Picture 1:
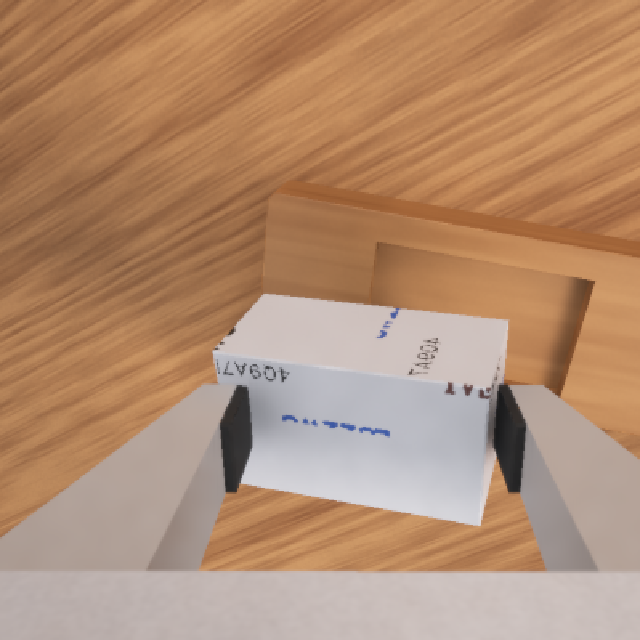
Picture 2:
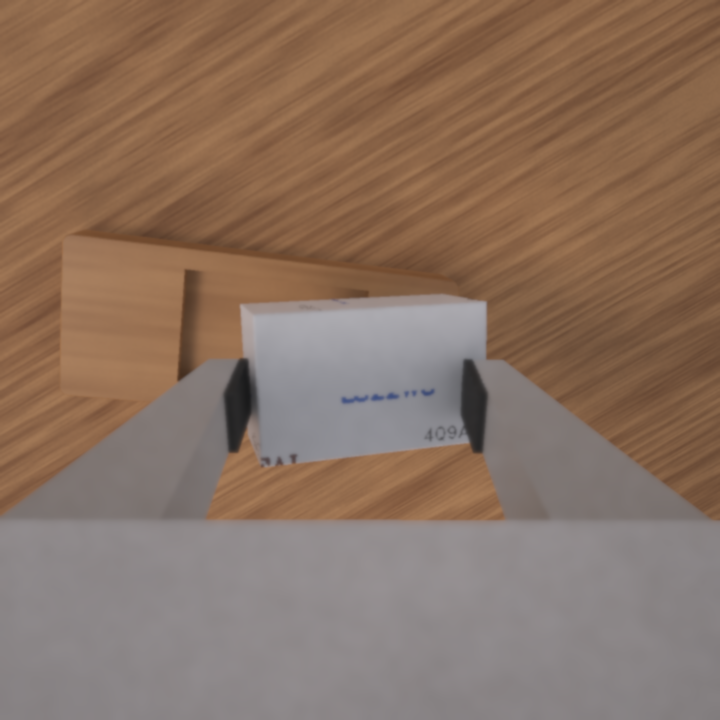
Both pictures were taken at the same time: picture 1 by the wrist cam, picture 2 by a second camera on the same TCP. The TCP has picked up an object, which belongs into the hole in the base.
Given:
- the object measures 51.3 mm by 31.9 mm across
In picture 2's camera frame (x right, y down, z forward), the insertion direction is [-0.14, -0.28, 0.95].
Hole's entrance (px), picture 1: (471, 324)
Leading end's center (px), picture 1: (383, 371)
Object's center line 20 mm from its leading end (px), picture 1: (356, 426)
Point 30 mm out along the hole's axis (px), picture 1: (468, 379)
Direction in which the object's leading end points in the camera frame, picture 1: [0.27, -0.54, 0.80]
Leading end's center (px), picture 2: (347, 362)
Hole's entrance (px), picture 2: (273, 336)
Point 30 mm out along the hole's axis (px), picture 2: (274, 365)
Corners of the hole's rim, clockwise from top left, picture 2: (184, 269), (369, 290), (353, 397), (176, 381)
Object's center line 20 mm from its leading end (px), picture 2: (371, 378)
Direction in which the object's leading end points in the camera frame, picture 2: [-0.28, -0.17, 0.95]
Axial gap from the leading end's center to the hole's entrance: 29.2 mm
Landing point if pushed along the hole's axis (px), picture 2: (335, 334)
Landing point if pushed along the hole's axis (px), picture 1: (398, 319)
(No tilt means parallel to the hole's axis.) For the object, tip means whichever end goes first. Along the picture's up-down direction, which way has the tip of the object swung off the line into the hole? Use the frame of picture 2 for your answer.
Downward
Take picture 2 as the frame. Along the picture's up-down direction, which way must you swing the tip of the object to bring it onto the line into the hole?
Upward
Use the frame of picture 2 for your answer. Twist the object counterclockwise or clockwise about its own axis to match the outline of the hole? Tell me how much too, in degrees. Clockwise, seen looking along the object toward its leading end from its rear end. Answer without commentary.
Clockwise, 8°
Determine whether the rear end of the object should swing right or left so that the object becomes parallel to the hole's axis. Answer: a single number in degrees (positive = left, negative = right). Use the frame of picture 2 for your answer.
8
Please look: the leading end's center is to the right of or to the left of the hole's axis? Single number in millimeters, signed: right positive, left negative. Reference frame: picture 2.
18.2
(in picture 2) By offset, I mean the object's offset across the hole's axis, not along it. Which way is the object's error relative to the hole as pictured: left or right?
Right
